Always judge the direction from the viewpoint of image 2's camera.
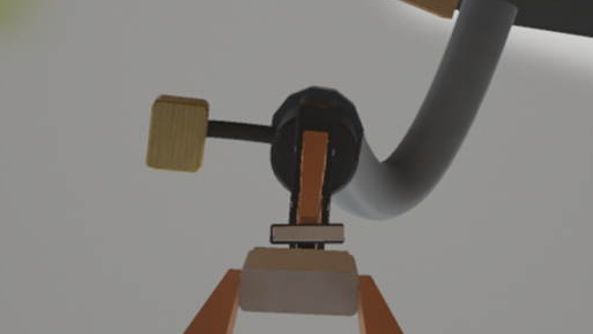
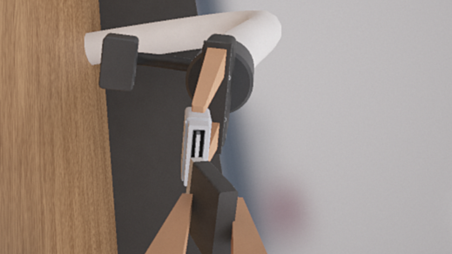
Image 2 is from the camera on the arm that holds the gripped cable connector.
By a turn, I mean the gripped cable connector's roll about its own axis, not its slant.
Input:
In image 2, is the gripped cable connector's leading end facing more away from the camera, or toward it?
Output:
away

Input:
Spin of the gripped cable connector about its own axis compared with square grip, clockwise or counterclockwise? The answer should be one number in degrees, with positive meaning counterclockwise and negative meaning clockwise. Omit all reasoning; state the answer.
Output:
-3
